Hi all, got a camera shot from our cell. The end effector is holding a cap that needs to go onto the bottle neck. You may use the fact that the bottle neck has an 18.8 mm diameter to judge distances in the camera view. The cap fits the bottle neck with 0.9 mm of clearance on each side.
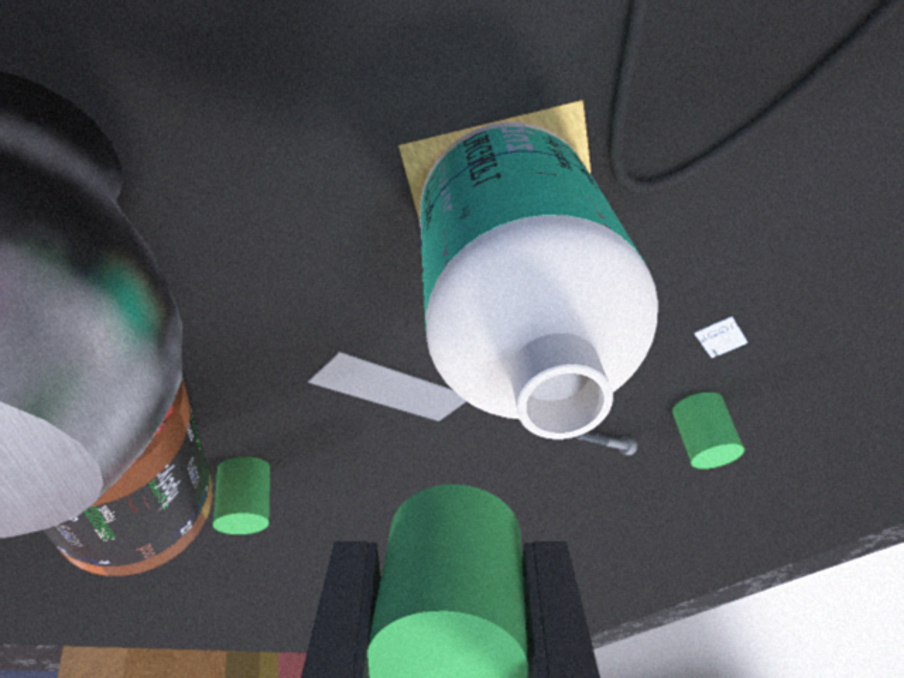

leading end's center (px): [455, 535]
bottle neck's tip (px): [565, 404]
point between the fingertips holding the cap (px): [450, 564]
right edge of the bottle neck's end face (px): [613, 396]
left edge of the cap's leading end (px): [392, 541]
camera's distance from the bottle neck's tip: 13.5 cm
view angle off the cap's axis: 43°
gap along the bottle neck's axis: 14 mm
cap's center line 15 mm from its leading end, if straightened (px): [461, 603]
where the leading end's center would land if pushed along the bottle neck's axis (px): [451, 482]
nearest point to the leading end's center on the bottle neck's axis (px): [580, 454]

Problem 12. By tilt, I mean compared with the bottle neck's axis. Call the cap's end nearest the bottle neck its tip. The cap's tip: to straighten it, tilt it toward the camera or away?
Toward, by 9°.

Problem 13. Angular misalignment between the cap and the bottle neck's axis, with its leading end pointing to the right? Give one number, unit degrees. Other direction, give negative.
5

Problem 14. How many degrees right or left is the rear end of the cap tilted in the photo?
5° left.

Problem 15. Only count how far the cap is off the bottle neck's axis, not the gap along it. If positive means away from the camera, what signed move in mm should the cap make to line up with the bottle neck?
-16 mm
